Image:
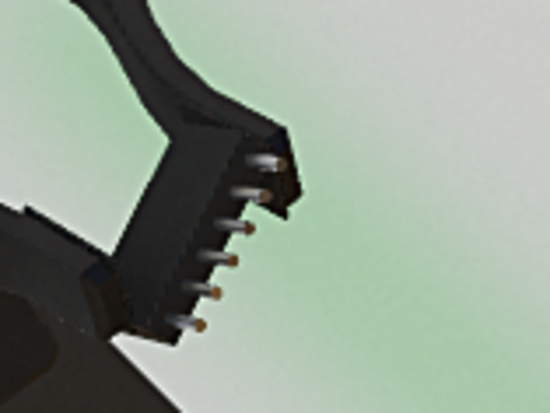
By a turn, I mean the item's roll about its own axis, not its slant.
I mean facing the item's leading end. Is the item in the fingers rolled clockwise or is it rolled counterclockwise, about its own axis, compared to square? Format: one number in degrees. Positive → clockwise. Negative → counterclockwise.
-29
